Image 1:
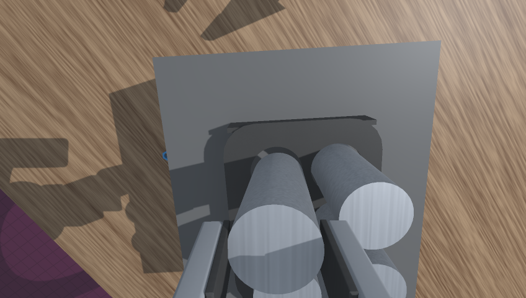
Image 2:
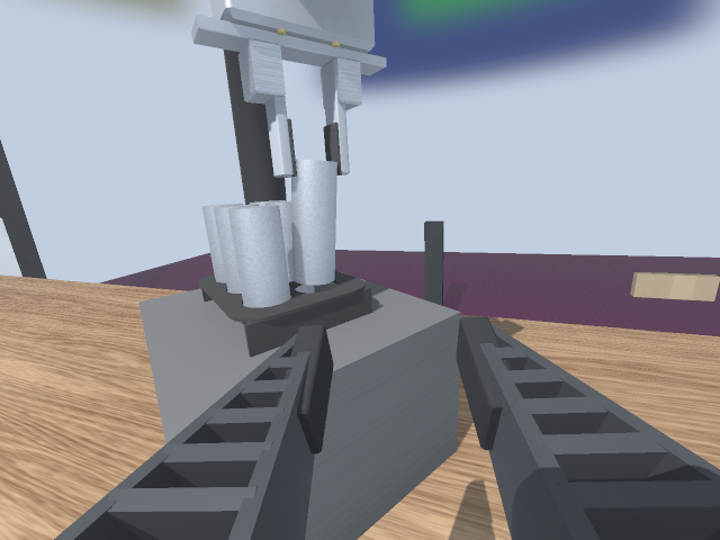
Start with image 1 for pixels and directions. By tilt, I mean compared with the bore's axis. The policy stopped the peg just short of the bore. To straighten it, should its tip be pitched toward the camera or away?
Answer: Its tip should be pitched toward the camera.

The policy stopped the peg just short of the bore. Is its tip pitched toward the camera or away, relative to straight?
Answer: Its tip is pitched away from the camera.

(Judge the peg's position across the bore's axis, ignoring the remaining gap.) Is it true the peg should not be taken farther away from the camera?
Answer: Yes

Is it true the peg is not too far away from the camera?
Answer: No

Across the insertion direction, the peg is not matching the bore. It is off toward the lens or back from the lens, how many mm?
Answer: Back from the lens, 1.5 mm.

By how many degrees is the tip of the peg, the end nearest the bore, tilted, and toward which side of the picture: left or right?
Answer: 3° to the right

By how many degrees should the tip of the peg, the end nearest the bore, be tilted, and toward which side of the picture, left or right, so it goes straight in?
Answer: 3° to the left
